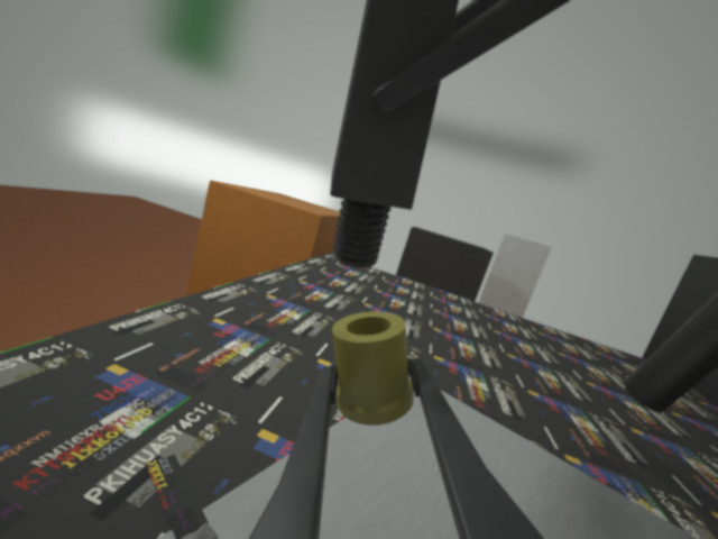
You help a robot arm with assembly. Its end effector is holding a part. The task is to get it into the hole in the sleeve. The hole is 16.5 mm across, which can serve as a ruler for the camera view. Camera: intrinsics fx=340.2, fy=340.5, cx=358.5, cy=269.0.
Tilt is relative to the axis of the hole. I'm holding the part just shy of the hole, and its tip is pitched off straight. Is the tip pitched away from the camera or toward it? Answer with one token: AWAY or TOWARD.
AWAY
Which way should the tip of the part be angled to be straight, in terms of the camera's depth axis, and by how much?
Toward the camera, 18°
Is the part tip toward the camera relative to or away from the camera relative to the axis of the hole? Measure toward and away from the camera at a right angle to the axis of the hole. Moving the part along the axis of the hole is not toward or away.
Toward
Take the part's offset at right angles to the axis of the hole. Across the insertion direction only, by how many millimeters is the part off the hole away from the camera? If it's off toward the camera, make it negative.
-3.2 mm
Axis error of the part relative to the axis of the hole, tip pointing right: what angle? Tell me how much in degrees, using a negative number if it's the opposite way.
-15
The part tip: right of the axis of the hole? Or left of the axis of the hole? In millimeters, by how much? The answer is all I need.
Left, 2.6 mm
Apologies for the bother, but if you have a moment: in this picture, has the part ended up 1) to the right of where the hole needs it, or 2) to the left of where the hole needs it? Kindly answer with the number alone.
2
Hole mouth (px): (368, 325)
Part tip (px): (355, 256)
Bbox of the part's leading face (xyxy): [333, 246, 375, 268]
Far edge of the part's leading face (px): (356, 246)
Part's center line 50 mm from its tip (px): (389, 93)
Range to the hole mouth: 12.6 cm
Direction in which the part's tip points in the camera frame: [-0.19, 0.84, 0.51]
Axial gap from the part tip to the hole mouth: 26.8 mm
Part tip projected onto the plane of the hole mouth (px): (362, 329)
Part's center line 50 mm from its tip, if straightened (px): (339, 95)
